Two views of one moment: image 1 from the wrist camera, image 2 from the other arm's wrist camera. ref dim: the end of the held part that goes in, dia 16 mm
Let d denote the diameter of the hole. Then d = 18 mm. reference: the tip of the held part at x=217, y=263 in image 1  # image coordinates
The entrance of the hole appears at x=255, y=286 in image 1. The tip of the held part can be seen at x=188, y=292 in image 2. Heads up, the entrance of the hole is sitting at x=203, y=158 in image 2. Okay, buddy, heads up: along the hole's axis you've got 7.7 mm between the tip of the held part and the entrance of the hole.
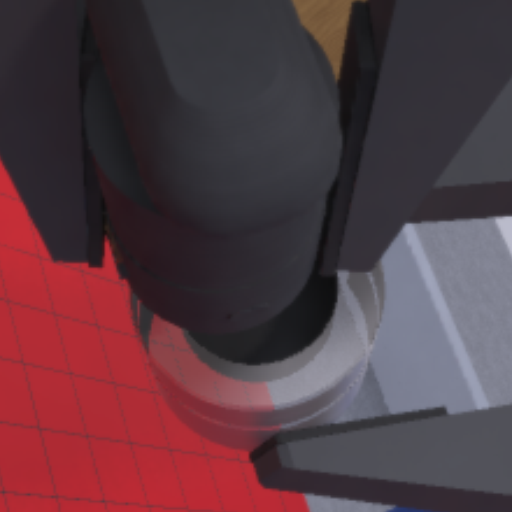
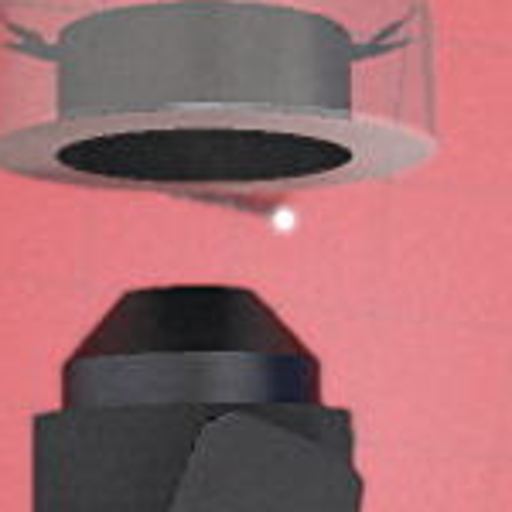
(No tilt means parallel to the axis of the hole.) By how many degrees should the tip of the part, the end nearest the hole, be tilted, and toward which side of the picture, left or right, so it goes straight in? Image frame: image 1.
2° to the right

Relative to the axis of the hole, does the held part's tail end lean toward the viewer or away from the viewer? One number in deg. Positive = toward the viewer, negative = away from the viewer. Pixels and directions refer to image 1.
+1
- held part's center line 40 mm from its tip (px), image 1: x=208, y=69
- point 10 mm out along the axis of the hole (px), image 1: x=254, y=252
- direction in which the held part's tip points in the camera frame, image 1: [0.09, 0.27, 0.96]
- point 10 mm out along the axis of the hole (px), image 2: x=203, y=324
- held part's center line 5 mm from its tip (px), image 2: x=190, y=374
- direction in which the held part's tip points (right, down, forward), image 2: [-0.01, -0.97, 0.24]
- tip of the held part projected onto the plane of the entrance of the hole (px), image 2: x=188, y=168
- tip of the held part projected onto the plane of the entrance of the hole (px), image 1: x=220, y=288

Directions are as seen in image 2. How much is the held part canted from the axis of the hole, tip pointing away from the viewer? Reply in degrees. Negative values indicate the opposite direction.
+1

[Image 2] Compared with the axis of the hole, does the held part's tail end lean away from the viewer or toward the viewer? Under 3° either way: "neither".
neither

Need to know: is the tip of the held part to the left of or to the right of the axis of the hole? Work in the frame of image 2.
left

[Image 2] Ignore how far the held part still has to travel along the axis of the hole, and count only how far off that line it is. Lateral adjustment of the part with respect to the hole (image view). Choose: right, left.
Right
